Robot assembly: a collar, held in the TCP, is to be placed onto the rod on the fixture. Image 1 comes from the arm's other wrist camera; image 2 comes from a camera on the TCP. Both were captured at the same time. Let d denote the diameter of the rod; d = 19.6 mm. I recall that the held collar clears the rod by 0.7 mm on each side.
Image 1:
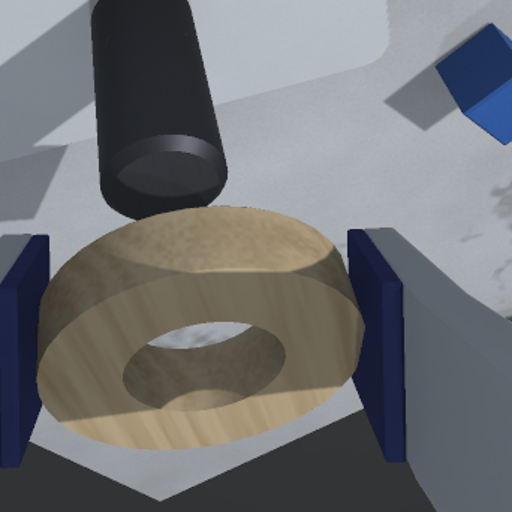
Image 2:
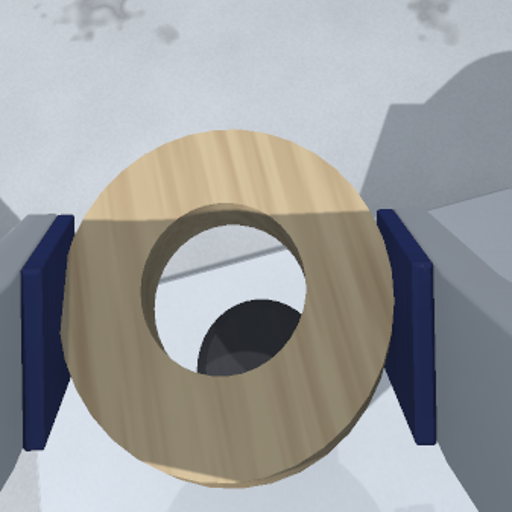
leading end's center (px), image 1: (195, 306)
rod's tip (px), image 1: (165, 188)
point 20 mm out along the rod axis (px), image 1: (182, 309)
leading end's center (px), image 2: (231, 302)
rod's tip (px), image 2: (260, 365)
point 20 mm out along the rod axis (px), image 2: (244, 335)
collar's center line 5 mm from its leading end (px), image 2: (226, 292)
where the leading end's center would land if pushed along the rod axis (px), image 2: (245, 330)
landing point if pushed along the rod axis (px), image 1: (180, 208)
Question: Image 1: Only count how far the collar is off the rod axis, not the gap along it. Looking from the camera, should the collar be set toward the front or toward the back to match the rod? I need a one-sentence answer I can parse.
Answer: It should be set toward the front.
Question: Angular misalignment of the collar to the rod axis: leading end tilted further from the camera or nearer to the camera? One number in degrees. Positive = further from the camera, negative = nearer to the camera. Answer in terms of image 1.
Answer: 0.0
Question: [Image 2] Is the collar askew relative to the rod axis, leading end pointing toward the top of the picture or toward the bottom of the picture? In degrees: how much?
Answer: 0.0°
